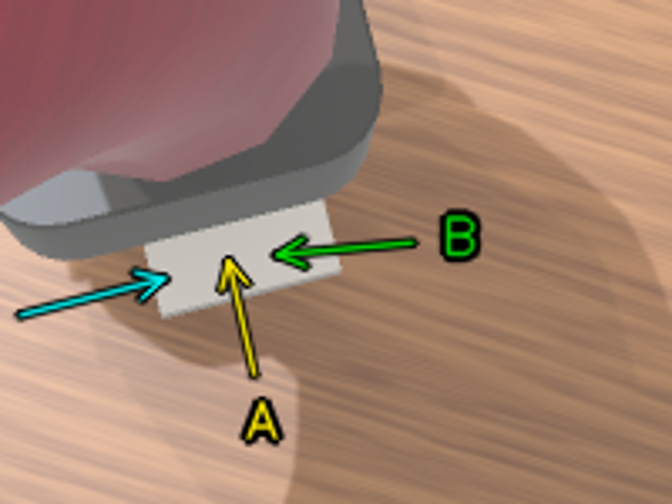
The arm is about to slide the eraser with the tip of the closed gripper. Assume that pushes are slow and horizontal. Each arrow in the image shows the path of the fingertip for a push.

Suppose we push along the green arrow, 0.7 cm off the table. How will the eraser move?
It slides along with almost no turn.
